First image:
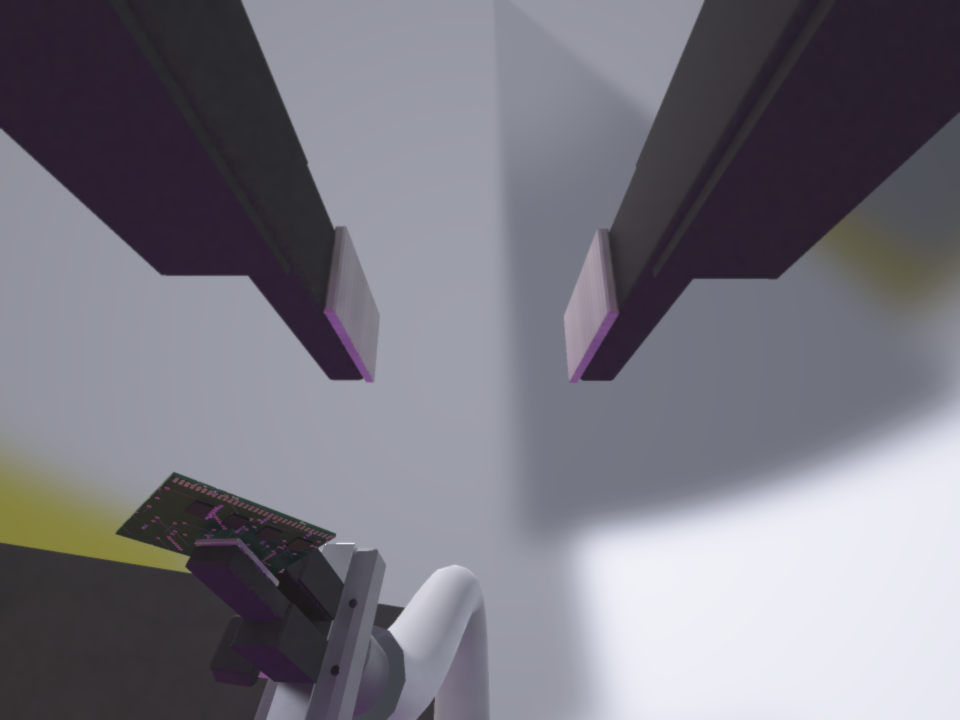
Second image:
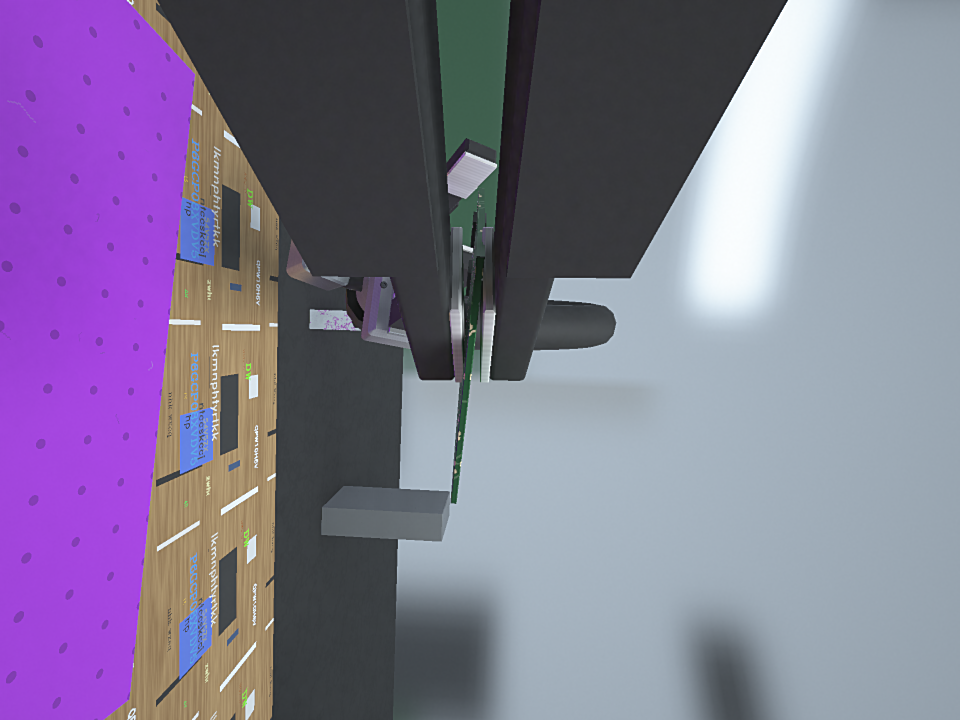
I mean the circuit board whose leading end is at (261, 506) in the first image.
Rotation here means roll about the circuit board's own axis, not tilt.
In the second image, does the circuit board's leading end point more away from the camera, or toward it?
Away
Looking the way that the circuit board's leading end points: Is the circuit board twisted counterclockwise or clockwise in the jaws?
Clockwise
